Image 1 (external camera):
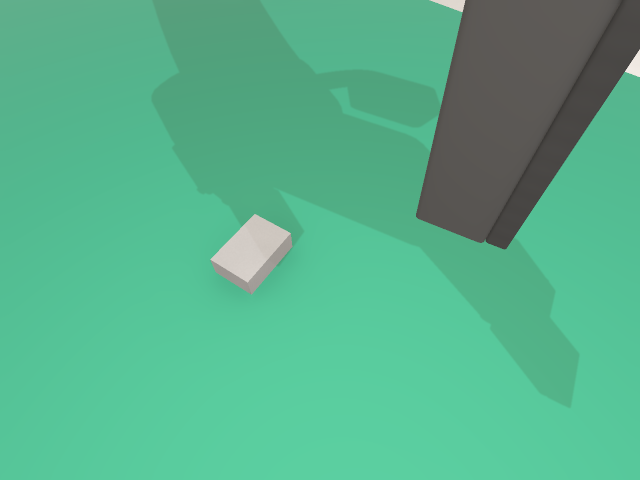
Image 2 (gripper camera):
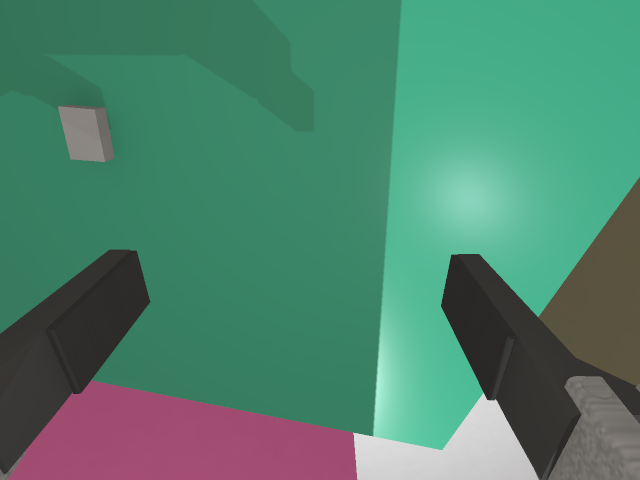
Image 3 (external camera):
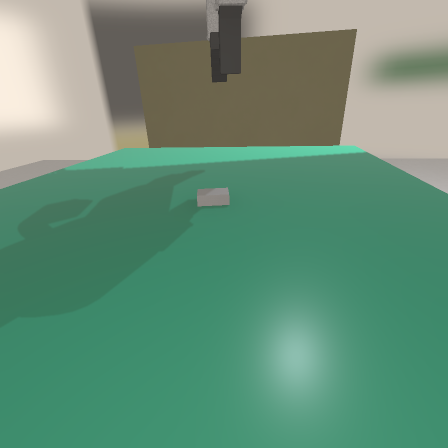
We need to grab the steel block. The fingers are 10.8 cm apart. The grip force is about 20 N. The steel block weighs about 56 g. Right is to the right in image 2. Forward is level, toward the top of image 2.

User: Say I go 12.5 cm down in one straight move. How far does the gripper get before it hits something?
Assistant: About 11.9 cm
